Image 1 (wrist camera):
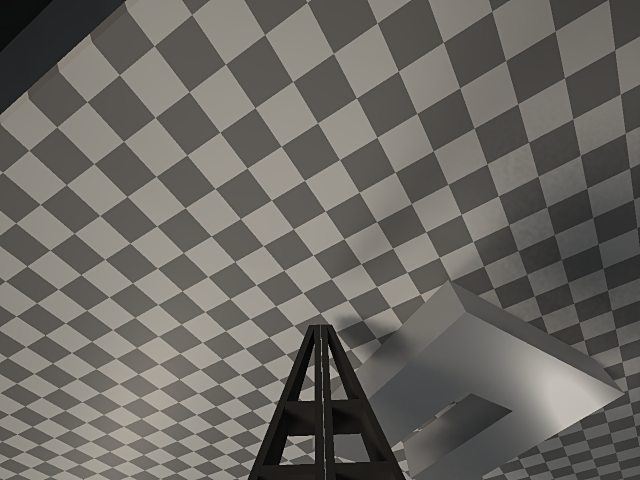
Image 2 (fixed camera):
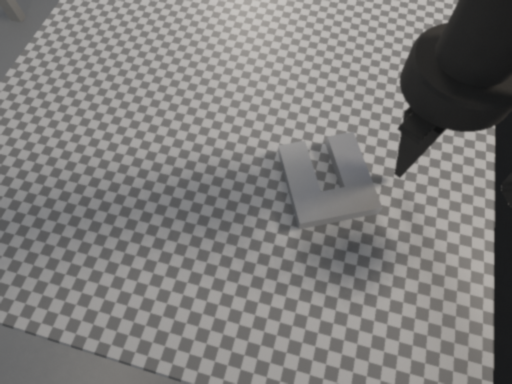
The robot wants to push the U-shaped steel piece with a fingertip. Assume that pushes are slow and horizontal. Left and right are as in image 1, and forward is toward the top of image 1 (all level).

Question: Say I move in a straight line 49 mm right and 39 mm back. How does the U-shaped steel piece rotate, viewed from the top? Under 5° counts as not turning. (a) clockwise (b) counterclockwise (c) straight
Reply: c

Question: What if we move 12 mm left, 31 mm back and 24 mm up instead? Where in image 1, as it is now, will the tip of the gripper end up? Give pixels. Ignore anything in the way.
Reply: (284, 459)

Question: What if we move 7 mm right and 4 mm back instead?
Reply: (341, 340)
